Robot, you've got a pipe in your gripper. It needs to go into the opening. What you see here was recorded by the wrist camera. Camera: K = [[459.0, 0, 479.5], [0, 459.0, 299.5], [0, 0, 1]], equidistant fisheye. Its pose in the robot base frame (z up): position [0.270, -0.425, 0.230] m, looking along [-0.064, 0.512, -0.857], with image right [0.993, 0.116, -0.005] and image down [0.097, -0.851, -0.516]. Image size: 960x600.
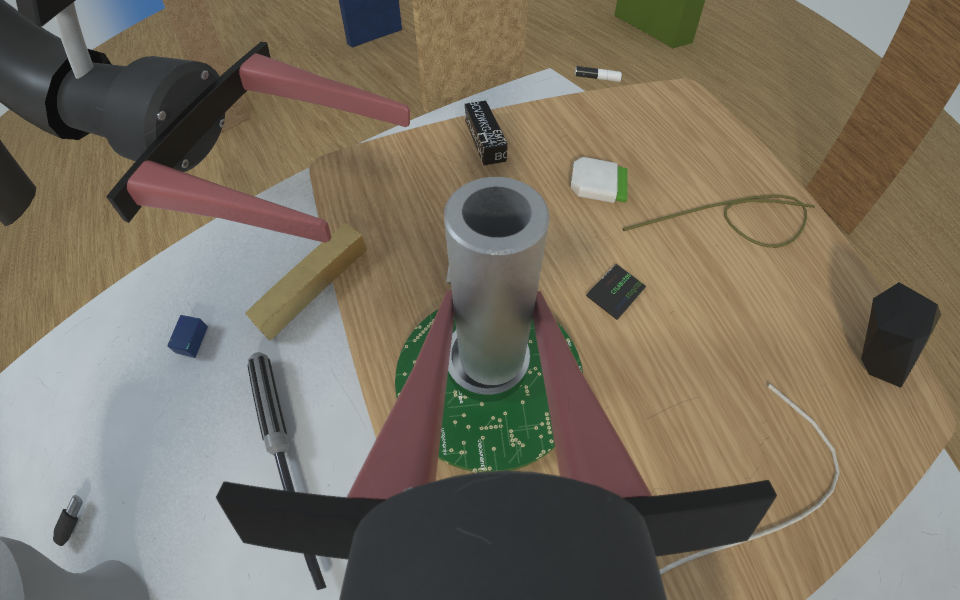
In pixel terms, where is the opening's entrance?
(487,354)
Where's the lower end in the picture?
(492,354)
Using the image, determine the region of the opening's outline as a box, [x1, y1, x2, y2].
[451, 322, 523, 388]
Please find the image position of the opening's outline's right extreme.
(523,355)
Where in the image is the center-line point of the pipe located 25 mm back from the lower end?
(492,331)
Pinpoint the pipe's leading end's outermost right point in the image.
(524,355)
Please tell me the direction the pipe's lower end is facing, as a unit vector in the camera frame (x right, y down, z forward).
[0.01, 0.52, 0.85]
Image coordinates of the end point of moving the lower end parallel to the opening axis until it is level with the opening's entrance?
(492,357)
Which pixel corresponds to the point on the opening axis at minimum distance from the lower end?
(487,351)
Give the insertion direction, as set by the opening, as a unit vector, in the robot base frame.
[0.00, 0.00, -1.00]
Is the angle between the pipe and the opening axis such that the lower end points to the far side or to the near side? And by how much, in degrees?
0°
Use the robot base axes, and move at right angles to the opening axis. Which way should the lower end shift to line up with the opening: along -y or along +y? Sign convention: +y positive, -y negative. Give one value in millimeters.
1.4
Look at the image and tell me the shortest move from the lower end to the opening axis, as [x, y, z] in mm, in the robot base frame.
[-2.4, 1.4, 0.0]
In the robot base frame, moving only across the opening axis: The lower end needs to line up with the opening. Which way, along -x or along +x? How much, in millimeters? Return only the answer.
2.4 mm -x
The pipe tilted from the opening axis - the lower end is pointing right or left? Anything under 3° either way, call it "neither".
neither
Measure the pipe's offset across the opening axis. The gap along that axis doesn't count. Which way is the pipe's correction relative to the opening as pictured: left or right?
Left
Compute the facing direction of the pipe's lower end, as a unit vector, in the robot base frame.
[0.00, -0.01, -1.00]
